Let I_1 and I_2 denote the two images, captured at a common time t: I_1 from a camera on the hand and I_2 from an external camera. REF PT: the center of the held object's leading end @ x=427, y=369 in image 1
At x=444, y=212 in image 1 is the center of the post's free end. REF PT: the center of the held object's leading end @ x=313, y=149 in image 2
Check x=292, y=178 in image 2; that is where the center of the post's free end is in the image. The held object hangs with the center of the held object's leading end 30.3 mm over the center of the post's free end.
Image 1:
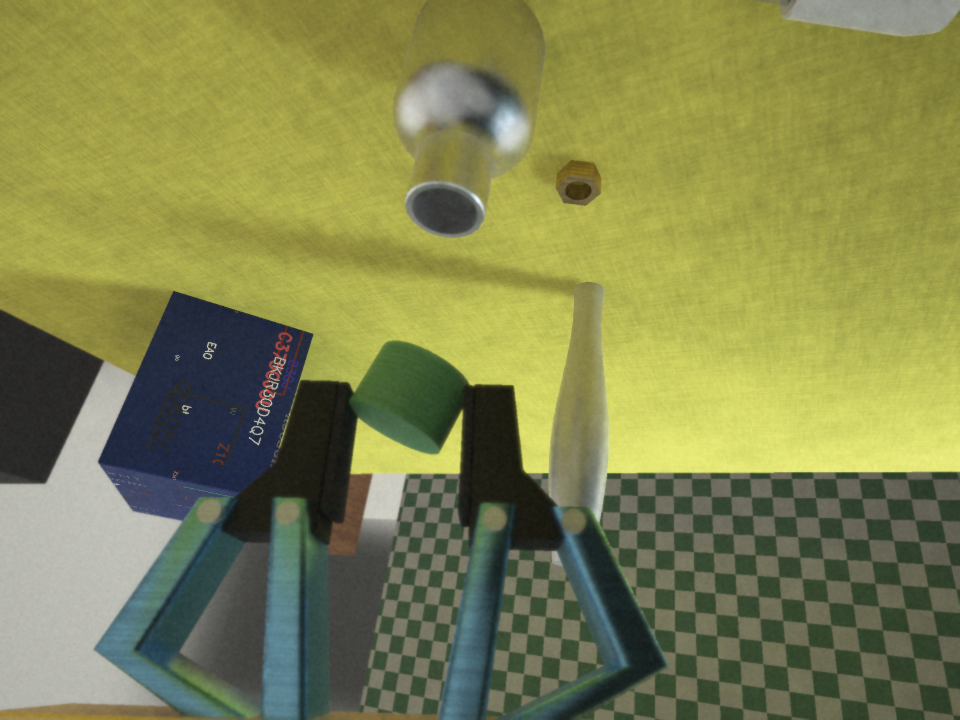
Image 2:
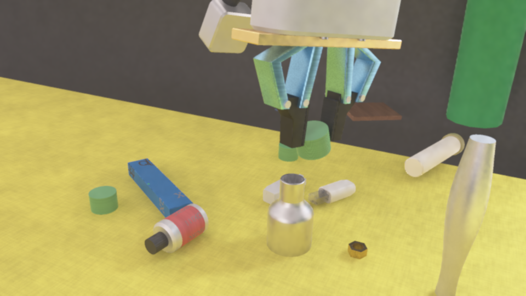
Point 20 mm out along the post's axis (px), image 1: x=429, y=285
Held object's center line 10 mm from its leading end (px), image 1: x=406, y=405
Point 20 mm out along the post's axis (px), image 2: x=294, y=154
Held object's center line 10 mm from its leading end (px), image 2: x=312, y=137
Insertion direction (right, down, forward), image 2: [-0.03, 0.92, 0.39]
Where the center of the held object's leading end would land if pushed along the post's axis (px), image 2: x=310, y=189
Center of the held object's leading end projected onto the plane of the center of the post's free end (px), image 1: x=448, y=264
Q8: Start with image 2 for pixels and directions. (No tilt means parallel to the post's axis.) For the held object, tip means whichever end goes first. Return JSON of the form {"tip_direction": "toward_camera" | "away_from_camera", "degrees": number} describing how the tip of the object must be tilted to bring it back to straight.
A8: {"tip_direction": "toward_camera", "degrees": 14}
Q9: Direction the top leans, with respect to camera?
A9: Toward the camera.
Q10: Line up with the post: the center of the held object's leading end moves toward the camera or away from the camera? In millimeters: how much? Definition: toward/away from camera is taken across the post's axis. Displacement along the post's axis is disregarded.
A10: Away, 14.0 mm
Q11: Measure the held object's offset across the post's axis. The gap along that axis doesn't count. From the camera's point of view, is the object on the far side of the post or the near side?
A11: The near side
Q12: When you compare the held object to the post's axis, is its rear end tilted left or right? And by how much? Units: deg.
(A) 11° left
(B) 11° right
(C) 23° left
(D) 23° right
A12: A
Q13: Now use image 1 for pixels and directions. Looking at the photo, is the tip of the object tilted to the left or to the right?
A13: To the right.
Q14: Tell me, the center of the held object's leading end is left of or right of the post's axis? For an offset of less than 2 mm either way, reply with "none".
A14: Right
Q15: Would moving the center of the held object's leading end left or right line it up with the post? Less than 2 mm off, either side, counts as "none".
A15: Left
